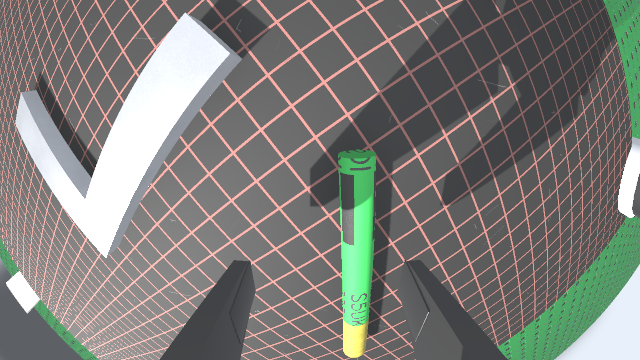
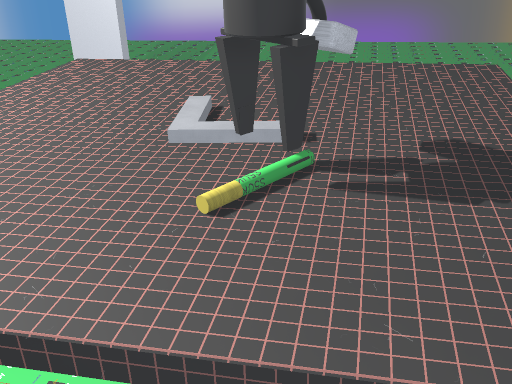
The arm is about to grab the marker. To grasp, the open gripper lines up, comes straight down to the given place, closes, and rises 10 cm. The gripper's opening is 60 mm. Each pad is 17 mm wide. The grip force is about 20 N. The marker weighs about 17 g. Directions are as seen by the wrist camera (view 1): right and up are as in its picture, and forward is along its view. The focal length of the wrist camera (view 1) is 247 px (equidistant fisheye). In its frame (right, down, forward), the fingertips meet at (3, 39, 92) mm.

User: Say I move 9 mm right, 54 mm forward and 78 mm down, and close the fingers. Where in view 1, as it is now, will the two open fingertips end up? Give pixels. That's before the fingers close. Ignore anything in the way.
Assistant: (295, 346) and (379, 344)

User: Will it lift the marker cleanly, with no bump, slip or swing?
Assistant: Yes.

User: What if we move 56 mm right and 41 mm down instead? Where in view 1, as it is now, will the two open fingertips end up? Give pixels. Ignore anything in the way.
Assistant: (382, 353) and (487, 331)

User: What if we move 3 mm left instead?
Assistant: (246, 275) and (393, 276)
